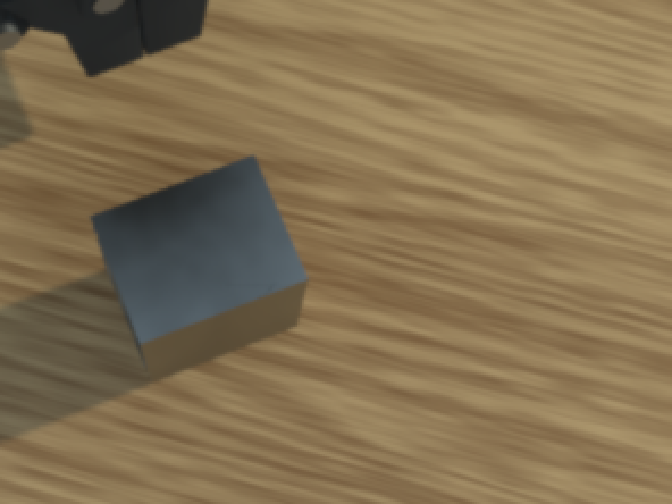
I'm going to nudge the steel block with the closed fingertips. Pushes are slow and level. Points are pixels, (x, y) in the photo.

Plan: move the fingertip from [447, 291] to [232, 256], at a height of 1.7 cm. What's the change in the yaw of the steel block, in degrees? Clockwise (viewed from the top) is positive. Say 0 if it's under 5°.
0
